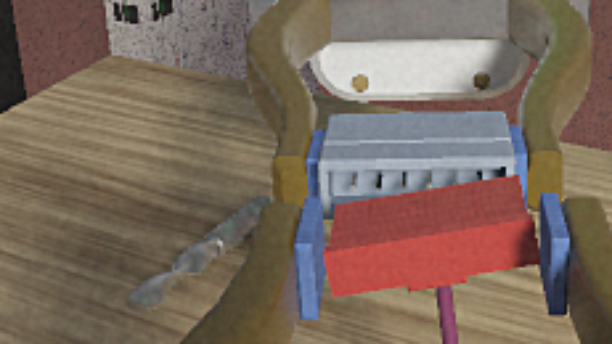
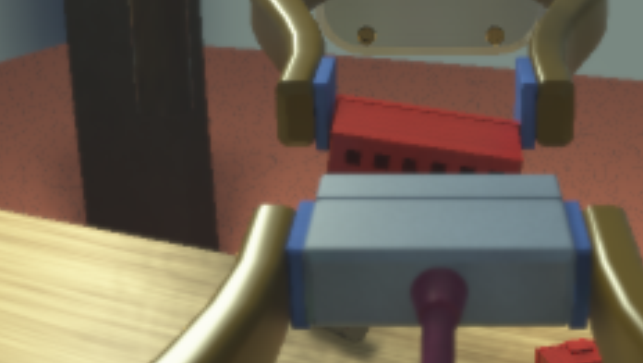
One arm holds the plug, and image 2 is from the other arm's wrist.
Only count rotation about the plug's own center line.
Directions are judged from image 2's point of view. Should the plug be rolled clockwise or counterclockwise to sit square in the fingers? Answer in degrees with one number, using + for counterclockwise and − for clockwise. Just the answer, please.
9.1
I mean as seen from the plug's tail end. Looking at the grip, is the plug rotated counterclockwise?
yes
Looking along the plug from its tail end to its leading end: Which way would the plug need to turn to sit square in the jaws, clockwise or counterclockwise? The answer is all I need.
clockwise
